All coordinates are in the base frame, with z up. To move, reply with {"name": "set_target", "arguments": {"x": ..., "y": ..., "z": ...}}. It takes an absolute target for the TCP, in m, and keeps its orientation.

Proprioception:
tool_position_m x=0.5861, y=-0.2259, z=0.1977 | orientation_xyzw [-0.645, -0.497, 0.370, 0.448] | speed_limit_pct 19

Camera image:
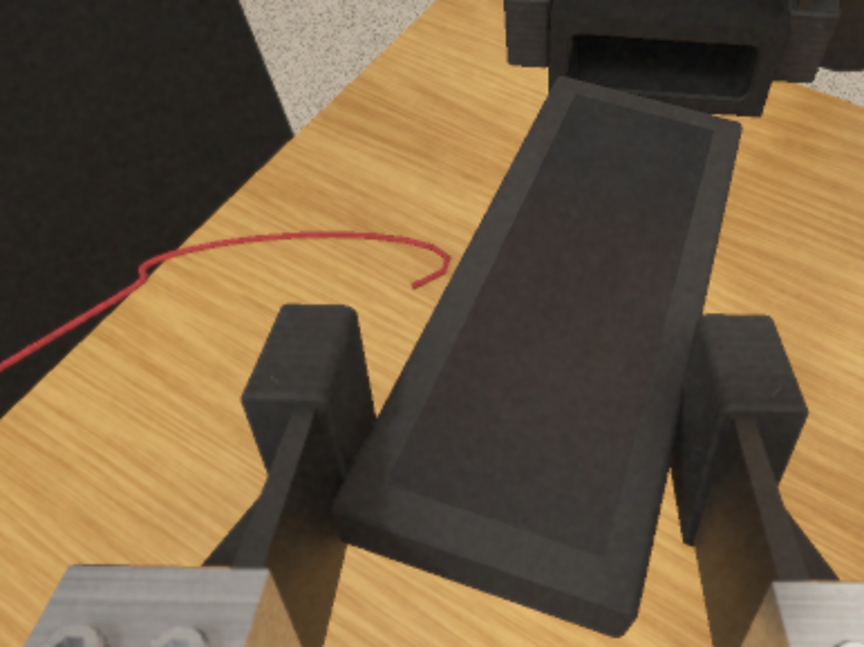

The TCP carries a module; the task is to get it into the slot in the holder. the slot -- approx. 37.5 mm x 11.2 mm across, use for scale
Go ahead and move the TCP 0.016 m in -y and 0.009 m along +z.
{"name": "set_target", "arguments": {"x": 0.5861, "y": -0.2419, "z": 0.2067}}
